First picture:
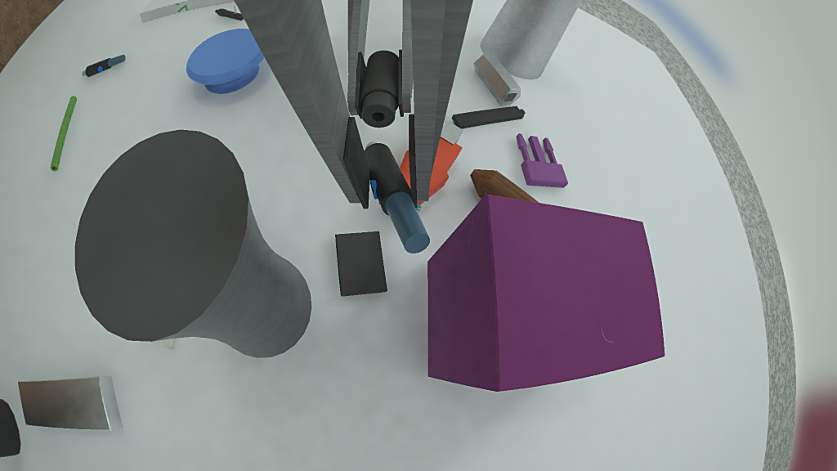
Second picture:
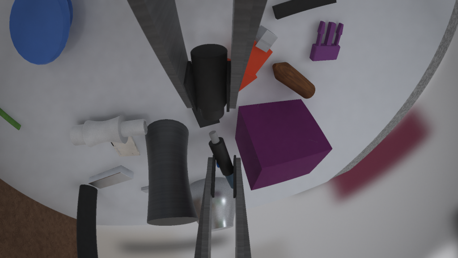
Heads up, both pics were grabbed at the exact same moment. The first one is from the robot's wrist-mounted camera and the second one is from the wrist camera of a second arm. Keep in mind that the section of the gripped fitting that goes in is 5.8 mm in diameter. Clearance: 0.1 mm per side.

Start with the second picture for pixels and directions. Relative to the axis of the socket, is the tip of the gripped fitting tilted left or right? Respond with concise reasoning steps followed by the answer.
Tip at (212, 132)
50 mm back along its center line: (231, 179)
If it were straight, that would be at (215, 165)
The difference has a component of 14.1 px right
At about 1.08 px/mm, that's 14.1 / 1.08 = 13.1 mm
Its tail end leans asin(13.1 / 50) = 15° that way, so its tip points left
Answer: Left
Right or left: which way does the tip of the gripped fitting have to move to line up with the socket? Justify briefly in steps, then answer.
Tip at (212, 132), socket at (212, 112)
Gap along the axis ≈ 19.2 mm
Pushed straight in, it lands at (210, 113)
Its miss has a component of 1.9 px left
Scale that way ≈ 1.54 px/mm
Offset = 1.9 / 1.54 = 1.2 mm
Answer: Right
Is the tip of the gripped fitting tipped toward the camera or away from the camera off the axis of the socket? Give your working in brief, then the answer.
Tip at (212, 132)
50 mm back along its center line: (231, 179)
If it were straight, that would be at (215, 165)
The difference has a component of 18.9 px toward the camera
At about 0.97 px/mm, that's 18.9 / 0.97 = 19.5 mm
Its tail end leans asin(19.5 / 50) = 23° that way, so its tip points away from the camera
Answer: Away
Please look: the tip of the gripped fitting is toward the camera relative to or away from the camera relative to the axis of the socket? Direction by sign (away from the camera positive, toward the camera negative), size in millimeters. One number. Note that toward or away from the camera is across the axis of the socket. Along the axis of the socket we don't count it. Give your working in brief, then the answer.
The second picture: tip at (212, 132), socket at (212, 112)
The first picture: tip at (372, 147), socket at (378, 116)
Let g be the gap along the axis, d the offset away from the second picture's camera, and s the offset to the right in the second picture
s ≈ -1.2 mm
In the second picture it looks 14.3 mm out along the axis: 0.72 g - 0.7 d - 0.01 s = 14.3
In the first picture it looks 12.9 mm out along the axis: 0.7 g + 0.71 d - 0.03 s = 12.9
Solving: g = 19.1 mm, d = -0.7 mm
Answer: -0.7
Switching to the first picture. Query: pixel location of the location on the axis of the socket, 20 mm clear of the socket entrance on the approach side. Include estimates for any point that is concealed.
(375, 150)
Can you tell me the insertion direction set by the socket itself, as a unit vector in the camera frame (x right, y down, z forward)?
[-0.02, -0.91, 0.42]
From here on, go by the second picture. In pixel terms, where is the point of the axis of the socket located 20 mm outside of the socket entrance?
(213, 132)
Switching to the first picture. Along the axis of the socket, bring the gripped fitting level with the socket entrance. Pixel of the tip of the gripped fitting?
(375, 115)
